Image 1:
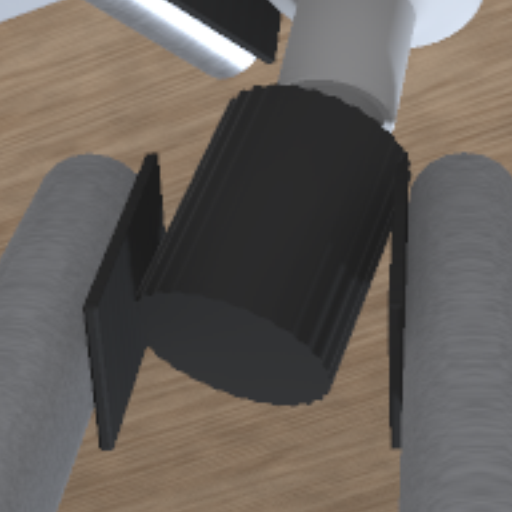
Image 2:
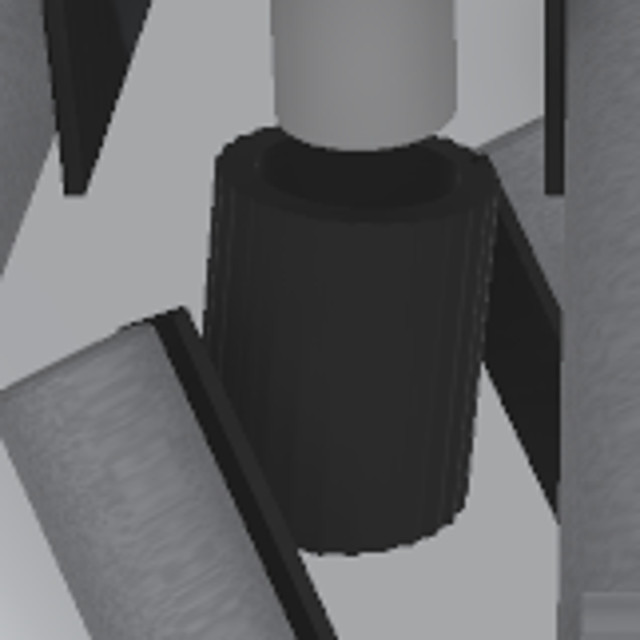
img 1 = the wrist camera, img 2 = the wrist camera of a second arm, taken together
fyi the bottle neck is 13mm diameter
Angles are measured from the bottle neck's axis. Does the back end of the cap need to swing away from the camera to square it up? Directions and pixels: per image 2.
Yes

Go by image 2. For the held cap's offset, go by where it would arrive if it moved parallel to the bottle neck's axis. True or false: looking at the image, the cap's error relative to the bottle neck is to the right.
False

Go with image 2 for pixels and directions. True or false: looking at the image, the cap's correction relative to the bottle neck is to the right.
True

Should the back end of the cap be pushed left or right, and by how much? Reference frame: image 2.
Right, 7°

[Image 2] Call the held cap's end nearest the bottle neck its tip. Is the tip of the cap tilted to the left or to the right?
The tip is tilted to the right.
